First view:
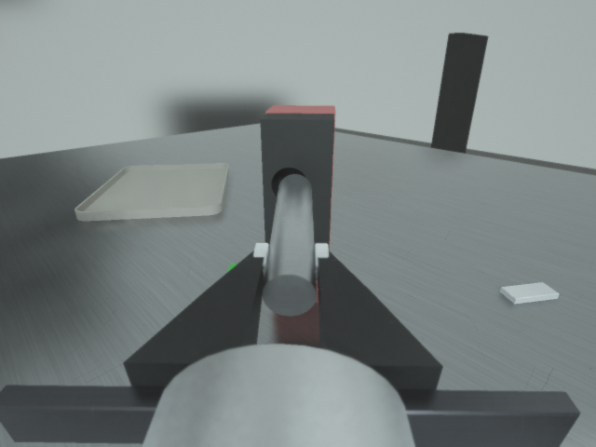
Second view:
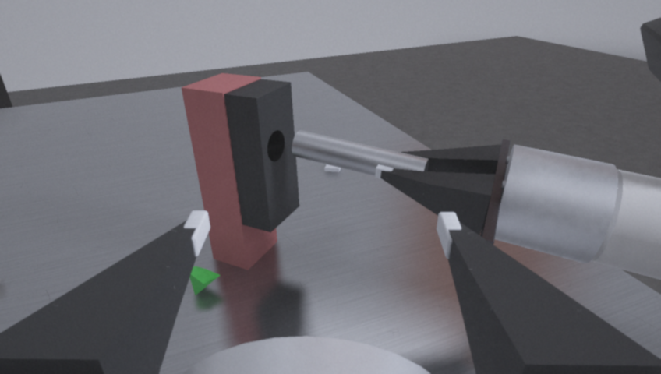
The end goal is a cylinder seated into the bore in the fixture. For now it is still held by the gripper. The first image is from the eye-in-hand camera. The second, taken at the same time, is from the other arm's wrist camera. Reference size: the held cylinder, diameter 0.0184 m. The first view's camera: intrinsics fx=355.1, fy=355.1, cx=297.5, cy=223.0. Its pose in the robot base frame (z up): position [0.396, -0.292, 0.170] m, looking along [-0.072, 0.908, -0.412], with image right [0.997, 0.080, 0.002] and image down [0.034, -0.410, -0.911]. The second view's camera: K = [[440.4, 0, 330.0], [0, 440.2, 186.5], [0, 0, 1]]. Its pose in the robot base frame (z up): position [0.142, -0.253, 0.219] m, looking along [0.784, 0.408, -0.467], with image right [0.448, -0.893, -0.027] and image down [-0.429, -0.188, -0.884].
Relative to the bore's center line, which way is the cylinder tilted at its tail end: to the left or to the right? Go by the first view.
right

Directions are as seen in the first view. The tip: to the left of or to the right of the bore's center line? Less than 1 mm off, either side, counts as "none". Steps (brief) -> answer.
Tip at (295, 189), bore at (289, 185)
Gap along the axis ≈ 14.9 mm
Pushed straight in, it lands at (297, 181)
Its miss has a component of 6.4 px to the right
Scale that way ≈ 1.69 px/mm
Offset = 6.4 / 1.69 = 3.8 mm
Answer: right

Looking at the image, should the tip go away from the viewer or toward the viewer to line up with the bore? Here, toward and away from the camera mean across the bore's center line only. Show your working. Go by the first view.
The first view: tip at (295, 189), bore at (289, 185)
The second view: tip at (298, 143), bore at (276, 146)
Let g be the gap along the axis, d the offset away from the first view's camera, and s the offset to the right in the first view
s ≈ 3.8 mm
In the first view it looks 1.3 mm out along the axis: 0.33 g + 0.94 d - 0.03 s = 1.3
In the second view it looks 14.3 mm out along the axis: 0.85 g + 0.1 d + 0.52 s = 14.3
Solving: g = 14.9 mm, d = -3.7 mm
Answer: away

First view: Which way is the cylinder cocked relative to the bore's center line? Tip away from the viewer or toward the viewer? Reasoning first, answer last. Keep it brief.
Tip at (295, 189)
50 mm back along its center line: (292, 237)
If it were straight, that would be at (284, 227)
The difference has a component of 7.6 px away from the viewer
At about 2.09 px/mm, that's 7.6 / 2.09 = 3.6 mm
Its tail end leans asin(3.6 / 50) = 4° that way, so its tip points toward the viewer
Answer: toward

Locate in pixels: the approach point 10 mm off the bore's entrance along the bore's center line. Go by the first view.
(287, 190)

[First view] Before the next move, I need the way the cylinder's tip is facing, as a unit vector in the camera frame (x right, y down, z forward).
[0.02, -0.50, 0.87]

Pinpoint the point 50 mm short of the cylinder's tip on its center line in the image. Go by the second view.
(367, 159)

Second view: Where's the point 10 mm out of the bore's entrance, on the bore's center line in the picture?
(288, 148)

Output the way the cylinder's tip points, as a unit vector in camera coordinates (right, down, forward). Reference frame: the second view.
[-0.92, -0.24, 0.31]

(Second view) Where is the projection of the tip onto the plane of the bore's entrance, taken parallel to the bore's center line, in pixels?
(279, 140)
